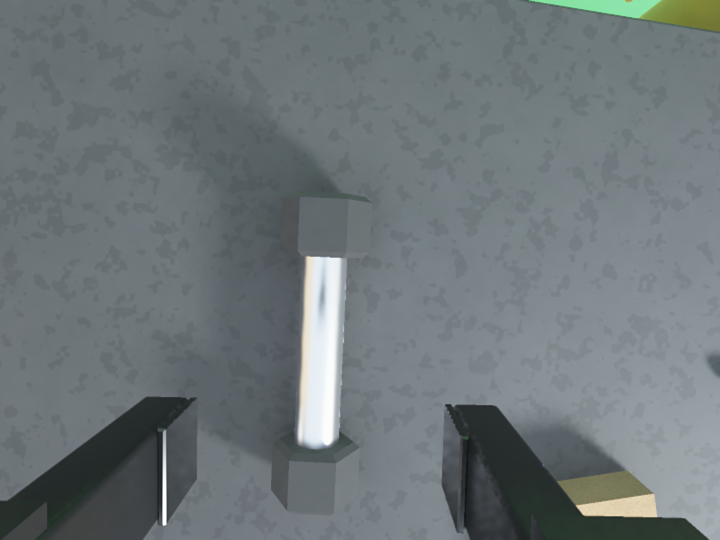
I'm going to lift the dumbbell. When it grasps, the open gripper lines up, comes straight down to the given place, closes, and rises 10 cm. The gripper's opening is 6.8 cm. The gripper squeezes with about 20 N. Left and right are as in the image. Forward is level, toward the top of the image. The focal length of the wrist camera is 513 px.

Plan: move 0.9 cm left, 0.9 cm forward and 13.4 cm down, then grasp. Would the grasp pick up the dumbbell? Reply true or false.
true
